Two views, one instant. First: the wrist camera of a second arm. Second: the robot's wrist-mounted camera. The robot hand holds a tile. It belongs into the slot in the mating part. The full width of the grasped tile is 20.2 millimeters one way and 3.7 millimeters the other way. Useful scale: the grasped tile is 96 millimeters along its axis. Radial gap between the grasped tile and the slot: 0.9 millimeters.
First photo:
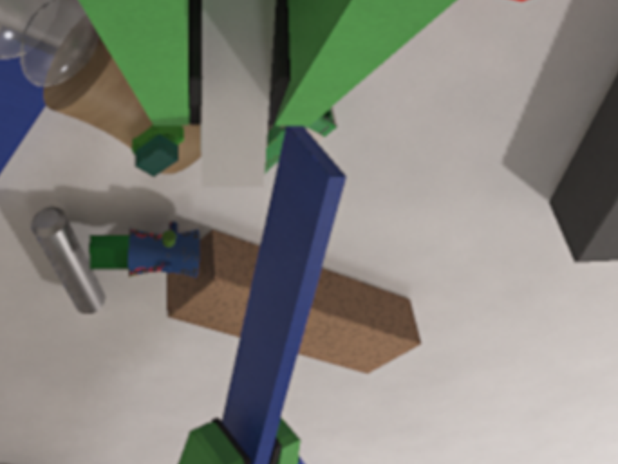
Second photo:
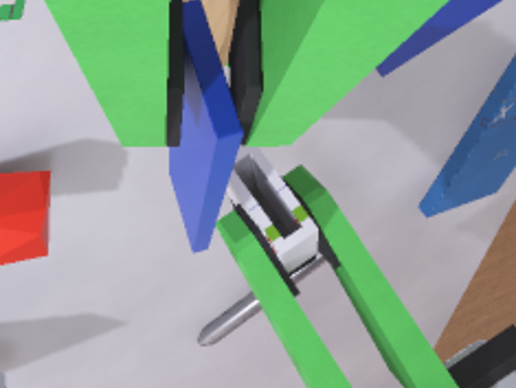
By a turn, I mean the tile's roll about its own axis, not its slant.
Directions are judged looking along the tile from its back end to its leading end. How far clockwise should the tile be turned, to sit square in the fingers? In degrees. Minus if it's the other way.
16
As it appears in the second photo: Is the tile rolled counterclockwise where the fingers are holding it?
Yes
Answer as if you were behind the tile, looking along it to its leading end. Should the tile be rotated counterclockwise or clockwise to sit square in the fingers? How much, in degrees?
Clockwise, 16 deg
